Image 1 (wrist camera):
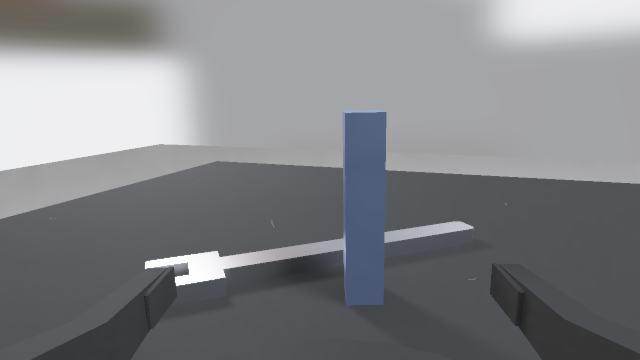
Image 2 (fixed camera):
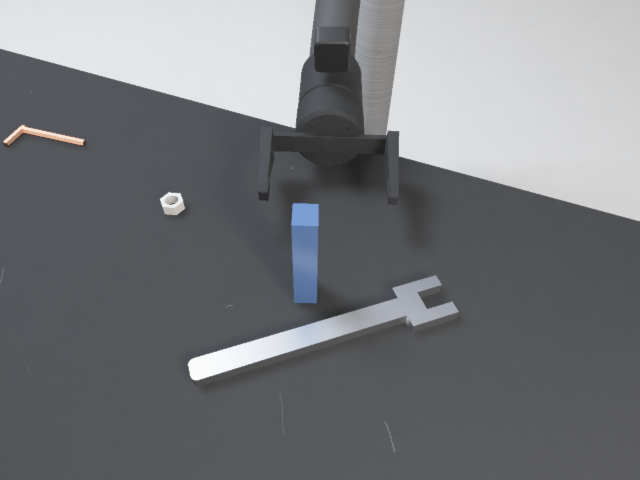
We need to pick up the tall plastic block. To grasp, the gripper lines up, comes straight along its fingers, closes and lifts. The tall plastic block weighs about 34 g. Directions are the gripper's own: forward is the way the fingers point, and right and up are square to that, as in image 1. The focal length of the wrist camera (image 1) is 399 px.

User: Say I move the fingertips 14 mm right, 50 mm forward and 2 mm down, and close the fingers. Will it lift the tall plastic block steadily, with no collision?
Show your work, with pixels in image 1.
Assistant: Open fingertips: [246, 235] and [476, 232]
Their height above the table: 40 mm
Way in: clear.
Between the pads: nothing. They close 8 mm short of it.
Answer: No.

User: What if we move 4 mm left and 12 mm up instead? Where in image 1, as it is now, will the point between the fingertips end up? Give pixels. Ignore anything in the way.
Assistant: [320, 245]

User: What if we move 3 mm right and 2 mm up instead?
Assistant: [340, 273]
